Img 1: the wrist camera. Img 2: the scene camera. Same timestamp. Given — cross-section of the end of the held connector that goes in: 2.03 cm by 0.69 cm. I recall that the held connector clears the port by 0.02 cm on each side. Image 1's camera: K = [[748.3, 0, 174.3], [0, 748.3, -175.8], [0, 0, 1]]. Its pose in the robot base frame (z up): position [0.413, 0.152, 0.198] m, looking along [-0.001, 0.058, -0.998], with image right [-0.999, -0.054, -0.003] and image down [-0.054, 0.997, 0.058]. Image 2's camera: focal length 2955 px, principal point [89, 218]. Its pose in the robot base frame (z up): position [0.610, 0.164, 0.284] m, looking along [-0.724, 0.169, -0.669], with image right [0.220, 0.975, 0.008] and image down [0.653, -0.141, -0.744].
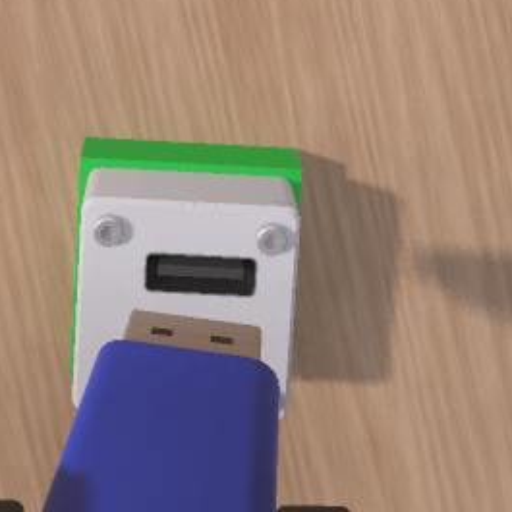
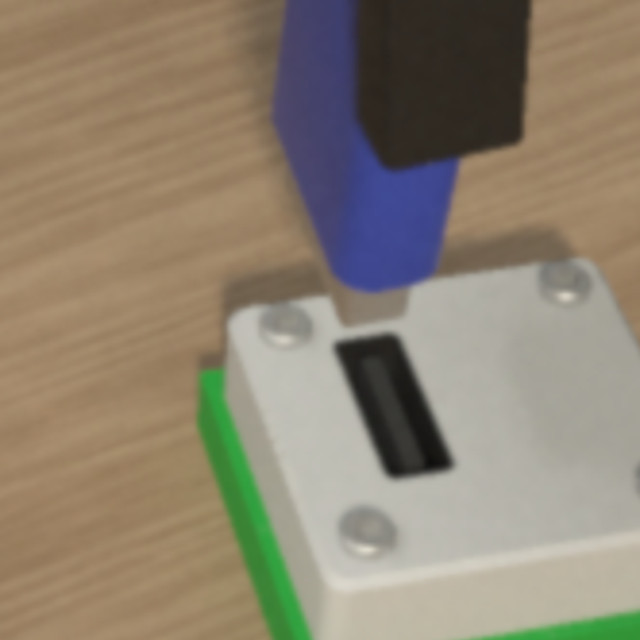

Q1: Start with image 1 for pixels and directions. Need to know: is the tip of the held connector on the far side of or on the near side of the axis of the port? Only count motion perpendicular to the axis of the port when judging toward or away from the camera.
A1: near side
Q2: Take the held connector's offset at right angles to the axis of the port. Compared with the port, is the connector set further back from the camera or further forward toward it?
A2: Further forward
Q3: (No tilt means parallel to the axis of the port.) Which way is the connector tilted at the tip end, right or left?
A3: Right
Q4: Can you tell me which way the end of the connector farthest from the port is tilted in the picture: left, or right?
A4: Left
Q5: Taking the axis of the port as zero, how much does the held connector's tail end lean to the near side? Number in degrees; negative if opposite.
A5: 1.2
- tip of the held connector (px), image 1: [195, 337]
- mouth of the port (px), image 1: [200, 274]
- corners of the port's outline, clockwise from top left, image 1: [146, 253], [256, 259], [254, 296], [145, 290]
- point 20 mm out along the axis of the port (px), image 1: [204, 355]
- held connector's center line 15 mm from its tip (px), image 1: [179, 418]
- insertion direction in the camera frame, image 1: [0.00, -0.06, 1.00]
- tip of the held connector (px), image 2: [343, 244]
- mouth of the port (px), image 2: [392, 404]
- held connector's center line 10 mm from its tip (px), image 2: [354, 179]
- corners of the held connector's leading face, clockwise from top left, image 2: [280, 173], [345, 161], [408, 318], [341, 331]
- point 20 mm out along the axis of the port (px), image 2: [407, 266]
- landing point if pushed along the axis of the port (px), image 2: [327, 430]
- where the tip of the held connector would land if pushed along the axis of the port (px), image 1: [191, 234]
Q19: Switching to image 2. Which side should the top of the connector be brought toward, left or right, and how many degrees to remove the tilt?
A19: Left, 2.9°
